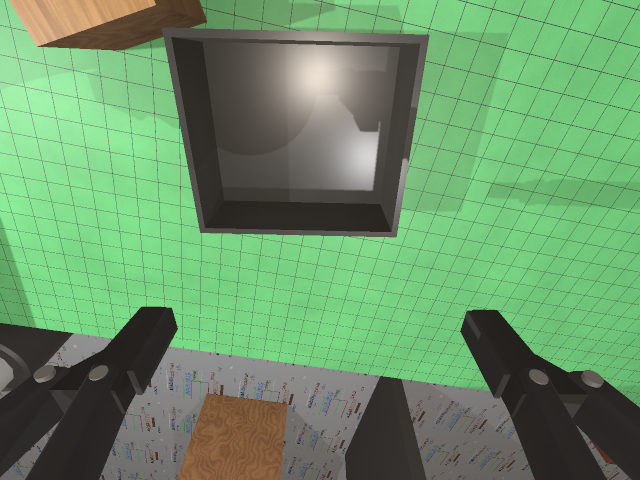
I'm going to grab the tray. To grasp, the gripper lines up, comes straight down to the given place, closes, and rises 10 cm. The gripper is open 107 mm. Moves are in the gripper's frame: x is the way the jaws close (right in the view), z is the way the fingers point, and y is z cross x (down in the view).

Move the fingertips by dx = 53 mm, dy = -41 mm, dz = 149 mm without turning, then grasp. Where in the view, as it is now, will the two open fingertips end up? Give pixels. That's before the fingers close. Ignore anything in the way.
[320, 129] and [469, 130]

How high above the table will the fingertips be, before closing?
8 mm

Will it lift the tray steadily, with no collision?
Yes

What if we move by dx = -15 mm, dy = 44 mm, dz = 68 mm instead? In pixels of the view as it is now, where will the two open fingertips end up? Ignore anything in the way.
[210, 293] and [380, 295]

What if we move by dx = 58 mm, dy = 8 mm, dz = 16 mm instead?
[329, 306] and [578, 309]

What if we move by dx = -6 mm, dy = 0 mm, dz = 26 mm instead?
[186, 275] and [426, 277]

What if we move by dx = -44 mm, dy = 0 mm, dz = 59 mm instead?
[138, 239] and [338, 240]
